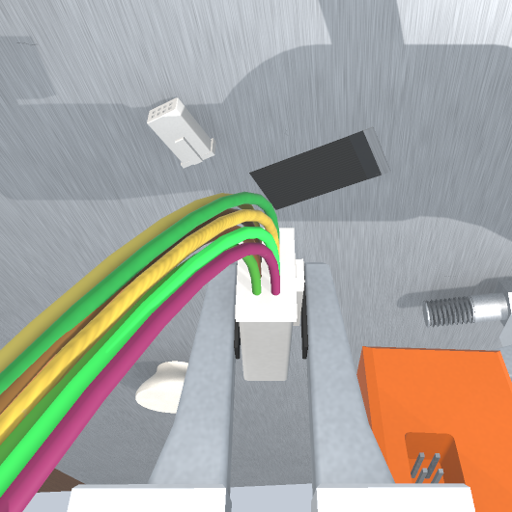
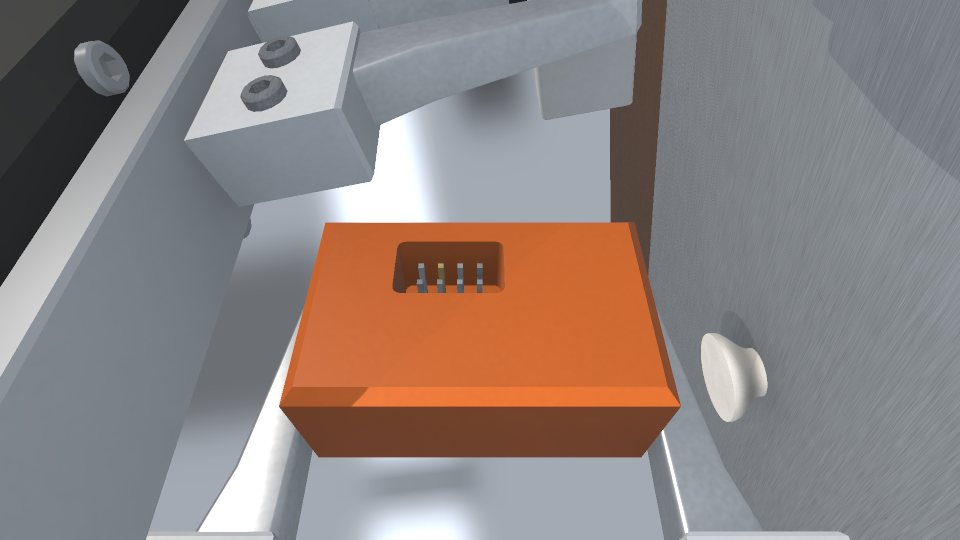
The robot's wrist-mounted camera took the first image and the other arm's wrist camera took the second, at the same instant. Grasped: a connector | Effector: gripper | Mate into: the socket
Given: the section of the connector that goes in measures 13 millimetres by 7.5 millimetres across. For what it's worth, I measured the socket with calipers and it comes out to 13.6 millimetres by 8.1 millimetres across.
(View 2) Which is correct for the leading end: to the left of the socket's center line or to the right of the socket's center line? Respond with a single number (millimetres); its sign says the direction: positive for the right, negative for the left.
15.9

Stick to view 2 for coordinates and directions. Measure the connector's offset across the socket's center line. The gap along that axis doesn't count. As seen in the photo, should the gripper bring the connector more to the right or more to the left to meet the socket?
It should bring it more to the left.

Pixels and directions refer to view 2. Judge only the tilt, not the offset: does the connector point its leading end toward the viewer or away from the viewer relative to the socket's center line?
Away

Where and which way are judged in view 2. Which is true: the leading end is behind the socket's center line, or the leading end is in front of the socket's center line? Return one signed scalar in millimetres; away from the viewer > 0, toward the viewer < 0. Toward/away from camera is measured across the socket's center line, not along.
29.1

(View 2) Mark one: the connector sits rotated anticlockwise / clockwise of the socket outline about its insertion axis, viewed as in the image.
anticlockwise

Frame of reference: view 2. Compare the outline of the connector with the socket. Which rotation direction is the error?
Counterclockwise

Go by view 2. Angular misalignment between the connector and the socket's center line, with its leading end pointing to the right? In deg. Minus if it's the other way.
10

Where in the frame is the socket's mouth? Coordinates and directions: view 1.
(436,474)

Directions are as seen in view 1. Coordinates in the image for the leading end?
(266,346)

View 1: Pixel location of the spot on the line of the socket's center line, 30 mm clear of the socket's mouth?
(497,360)

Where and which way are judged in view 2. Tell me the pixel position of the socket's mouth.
(449,266)

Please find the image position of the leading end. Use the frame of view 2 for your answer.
(582,98)

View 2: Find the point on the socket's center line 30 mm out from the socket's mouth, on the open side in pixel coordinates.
(431,26)

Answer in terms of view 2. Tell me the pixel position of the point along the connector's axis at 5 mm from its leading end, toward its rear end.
(582,68)

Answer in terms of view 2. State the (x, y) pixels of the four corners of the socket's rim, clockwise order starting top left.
(398,241), (503,241), (505,292), (391,292)

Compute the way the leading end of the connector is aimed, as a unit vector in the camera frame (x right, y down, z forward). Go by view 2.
[0.18, 0.59, 0.79]

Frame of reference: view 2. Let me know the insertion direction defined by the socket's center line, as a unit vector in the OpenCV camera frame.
[0.00, 0.61, 0.79]

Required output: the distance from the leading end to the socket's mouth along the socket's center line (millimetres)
5.5 mm

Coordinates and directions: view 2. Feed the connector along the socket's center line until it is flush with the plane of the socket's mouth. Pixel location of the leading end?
(577,129)

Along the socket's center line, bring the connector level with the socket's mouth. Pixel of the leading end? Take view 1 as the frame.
(266,364)

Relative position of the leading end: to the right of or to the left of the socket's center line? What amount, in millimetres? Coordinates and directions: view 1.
Left, 31.0 mm

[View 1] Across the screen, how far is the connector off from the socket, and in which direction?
31.0 mm to the left

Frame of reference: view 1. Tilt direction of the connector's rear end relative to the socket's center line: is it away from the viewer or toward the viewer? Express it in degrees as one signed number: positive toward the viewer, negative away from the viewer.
10

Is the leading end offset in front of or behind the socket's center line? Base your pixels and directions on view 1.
Behind

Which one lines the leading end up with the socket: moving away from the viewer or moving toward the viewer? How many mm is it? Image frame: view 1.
Toward, 11.9 mm
